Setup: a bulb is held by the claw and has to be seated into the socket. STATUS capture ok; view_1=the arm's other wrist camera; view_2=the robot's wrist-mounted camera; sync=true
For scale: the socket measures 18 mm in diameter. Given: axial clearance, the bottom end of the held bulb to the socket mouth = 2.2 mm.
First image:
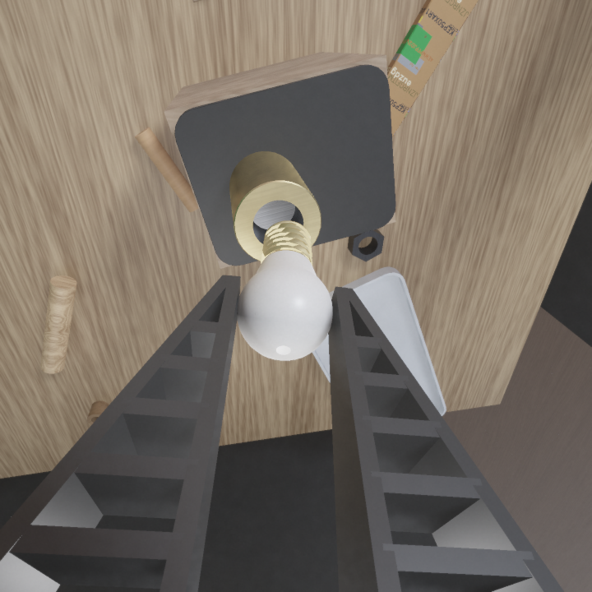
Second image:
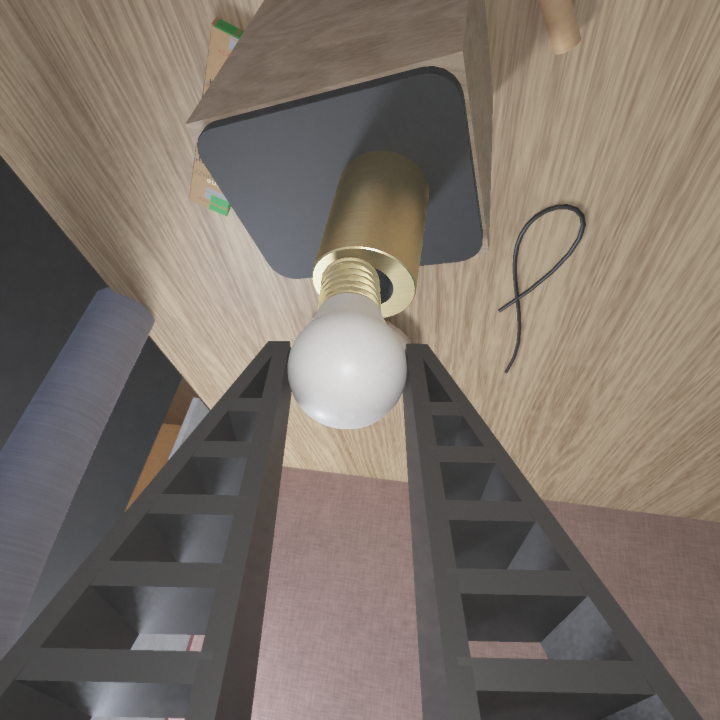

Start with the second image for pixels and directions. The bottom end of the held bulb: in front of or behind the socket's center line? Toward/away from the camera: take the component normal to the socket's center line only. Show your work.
The second image: leading end at (350, 281), socket at (363, 286)
The first image: leading end at (287, 239), socket at (278, 225)
Let g be the gap along the axis, d the offset away from the second image's camera, and s the offset to the right in the second image
s ≈ -3.9 mm
In the second image it looks -0.8 mm out along the axis: 0.76 g + 0.65 d + 0.01 s = -0.8
In the first image it looks 5.7 mm out along the axis: 0.4 g - 0.77 d - 0.49 s = 5.7
Solving: g = 2.2 mm, d = -3.8 mm
So: In front
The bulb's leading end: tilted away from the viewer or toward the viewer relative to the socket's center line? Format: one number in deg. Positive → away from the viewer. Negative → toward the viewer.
14
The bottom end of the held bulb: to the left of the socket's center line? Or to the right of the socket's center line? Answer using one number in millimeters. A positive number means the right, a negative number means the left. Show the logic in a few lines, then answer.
Leading end at (350, 281), socket at (363, 286)
Gap along the axis ≈ 2.2 mm
Pushed straight in, it lands at (351, 275)
Its miss has a component of 13.5 px to the left
Scale that way ≈ 3.45 px/mm
Offset = 13.5 / 3.45 = 3.9 mm
So: -3.9
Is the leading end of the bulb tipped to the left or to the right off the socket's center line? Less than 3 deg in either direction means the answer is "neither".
Left
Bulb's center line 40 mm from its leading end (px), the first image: (284, 325)
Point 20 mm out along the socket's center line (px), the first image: (287, 250)
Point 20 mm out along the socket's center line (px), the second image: (351, 342)
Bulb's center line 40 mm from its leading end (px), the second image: (346, 385)
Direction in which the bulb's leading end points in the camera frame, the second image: [0.02, -0.70, 0.72]
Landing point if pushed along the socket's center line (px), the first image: (286, 236)
